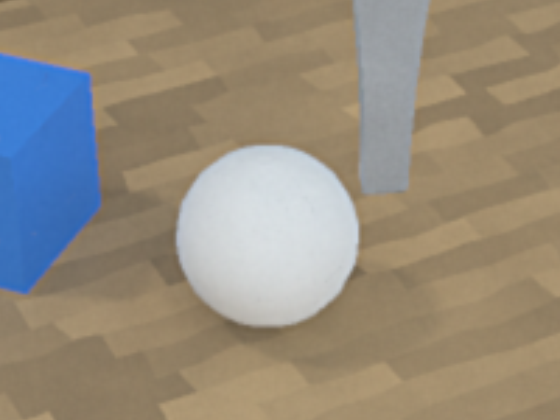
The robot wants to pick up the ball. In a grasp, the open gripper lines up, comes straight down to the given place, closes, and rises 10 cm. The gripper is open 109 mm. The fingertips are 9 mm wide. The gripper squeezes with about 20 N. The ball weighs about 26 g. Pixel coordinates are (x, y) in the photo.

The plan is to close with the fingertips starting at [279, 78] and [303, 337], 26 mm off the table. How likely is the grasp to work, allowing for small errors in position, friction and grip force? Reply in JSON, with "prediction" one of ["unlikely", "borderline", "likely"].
{"prediction": "likely"}
